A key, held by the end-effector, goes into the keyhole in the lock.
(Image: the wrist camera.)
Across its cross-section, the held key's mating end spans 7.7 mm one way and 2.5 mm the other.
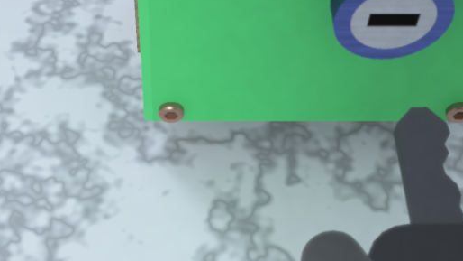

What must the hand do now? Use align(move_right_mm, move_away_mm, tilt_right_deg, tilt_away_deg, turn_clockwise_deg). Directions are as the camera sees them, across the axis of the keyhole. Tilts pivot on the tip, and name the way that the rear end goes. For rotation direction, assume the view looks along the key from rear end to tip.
align(-0.7, -2.4, 0, -1, 0)
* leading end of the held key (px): (417, 111)
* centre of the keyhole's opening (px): (393, 20)
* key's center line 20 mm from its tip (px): (441, 227)
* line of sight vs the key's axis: 55°
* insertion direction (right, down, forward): [0.00, -0.82, 0.58]
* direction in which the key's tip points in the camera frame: [-0.01, -0.82, 0.57]
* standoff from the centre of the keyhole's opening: 17.1 mm
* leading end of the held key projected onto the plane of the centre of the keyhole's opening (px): (399, 28)
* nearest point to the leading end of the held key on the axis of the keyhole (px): (410, 103)
